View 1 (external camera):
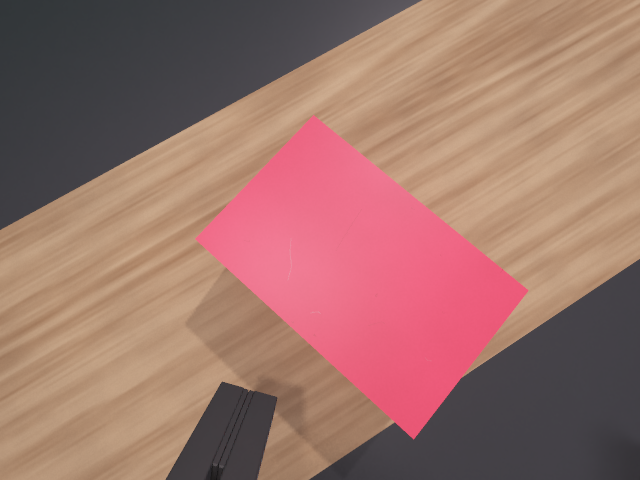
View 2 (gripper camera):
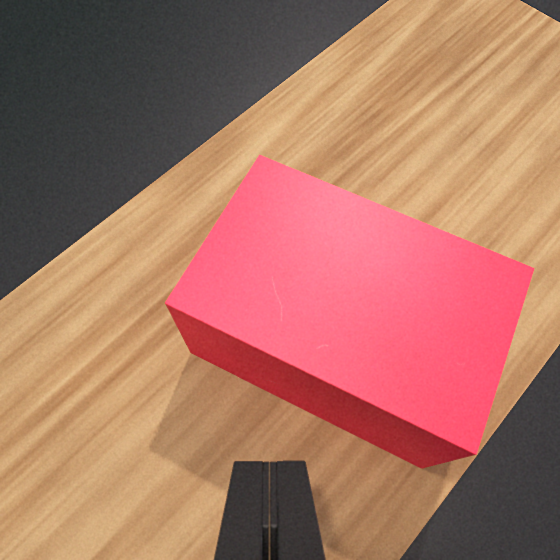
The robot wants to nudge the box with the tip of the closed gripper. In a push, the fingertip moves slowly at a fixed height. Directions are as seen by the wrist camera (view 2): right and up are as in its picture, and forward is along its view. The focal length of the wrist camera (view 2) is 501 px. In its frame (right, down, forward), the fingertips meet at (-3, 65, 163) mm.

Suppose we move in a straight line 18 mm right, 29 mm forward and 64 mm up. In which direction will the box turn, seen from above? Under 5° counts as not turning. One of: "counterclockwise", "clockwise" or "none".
clockwise

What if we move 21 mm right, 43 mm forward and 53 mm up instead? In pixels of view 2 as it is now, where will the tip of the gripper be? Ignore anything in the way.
(322, 310)

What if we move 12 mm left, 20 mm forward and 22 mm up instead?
(238, 398)

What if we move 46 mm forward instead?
(272, 436)

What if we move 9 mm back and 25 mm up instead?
(269, 411)

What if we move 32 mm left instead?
(171, 480)

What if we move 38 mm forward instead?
(271, 443)
